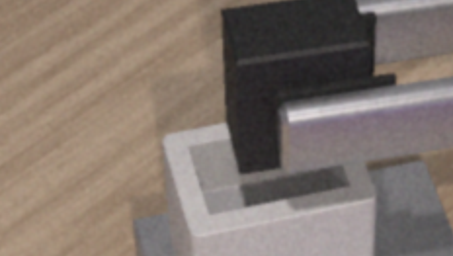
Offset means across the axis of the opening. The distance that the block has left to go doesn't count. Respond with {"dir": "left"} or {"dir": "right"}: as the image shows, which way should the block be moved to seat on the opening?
{"dir": "left"}
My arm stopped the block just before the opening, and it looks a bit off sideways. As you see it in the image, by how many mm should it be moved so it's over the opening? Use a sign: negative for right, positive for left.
+6.9 mm
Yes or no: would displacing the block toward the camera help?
No
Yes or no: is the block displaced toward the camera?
Yes
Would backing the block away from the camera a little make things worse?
No
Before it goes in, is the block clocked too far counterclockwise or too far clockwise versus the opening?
clockwise
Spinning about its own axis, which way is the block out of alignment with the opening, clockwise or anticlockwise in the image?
It's out clockwise.
